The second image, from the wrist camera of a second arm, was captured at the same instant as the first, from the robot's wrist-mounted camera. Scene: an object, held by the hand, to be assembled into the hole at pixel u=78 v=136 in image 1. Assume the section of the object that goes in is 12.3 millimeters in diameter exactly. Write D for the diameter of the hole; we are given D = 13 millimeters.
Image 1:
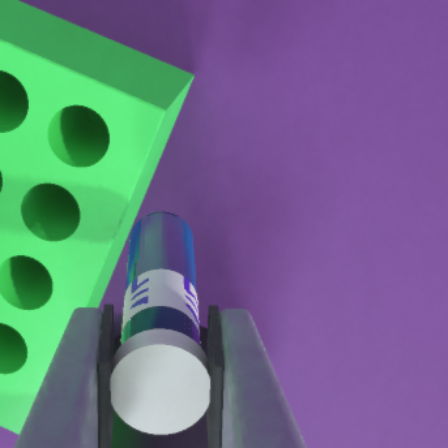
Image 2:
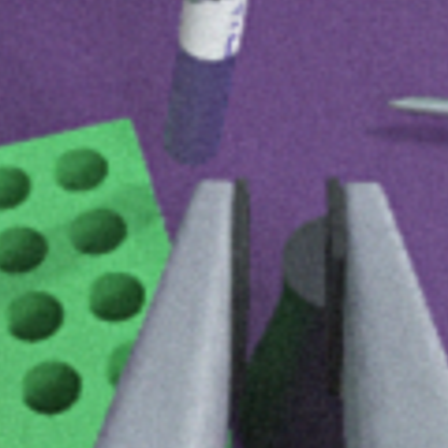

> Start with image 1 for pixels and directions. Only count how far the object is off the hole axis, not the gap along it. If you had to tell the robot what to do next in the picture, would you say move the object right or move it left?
I'd say move it left.

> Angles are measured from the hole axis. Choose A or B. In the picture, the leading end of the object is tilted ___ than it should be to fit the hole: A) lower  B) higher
A

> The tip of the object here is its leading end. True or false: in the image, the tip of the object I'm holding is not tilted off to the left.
False

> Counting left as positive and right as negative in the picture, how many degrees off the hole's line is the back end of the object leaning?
-12°

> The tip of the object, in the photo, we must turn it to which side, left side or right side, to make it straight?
right

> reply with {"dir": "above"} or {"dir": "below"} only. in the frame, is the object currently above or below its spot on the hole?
{"dir": "below"}

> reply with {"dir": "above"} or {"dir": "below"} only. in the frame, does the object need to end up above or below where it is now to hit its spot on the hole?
{"dir": "above"}

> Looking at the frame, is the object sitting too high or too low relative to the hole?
Too low
